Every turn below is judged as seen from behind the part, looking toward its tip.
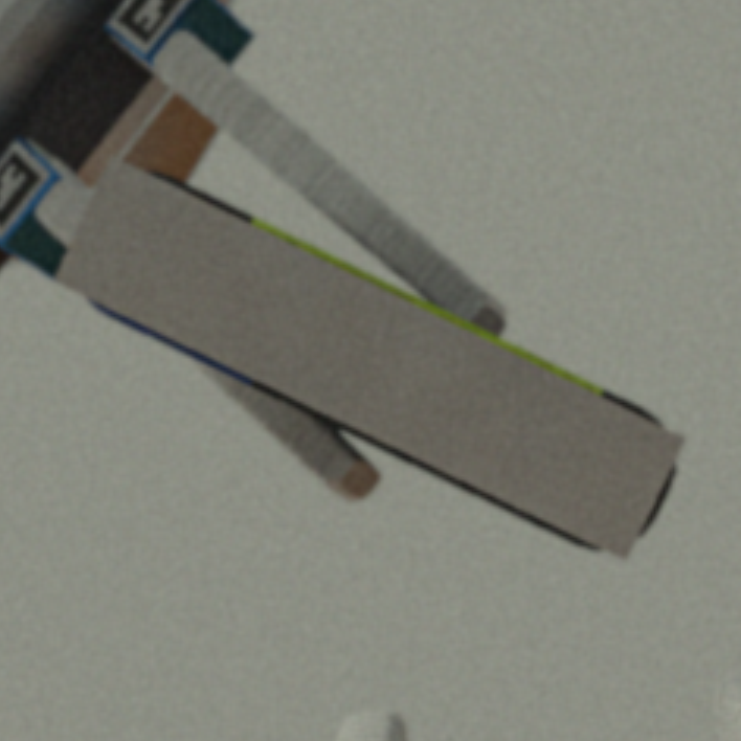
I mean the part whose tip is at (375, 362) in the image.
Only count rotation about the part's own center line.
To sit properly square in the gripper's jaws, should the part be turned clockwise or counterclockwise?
Counterclockwise
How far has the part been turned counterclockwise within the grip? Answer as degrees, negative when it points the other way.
-14
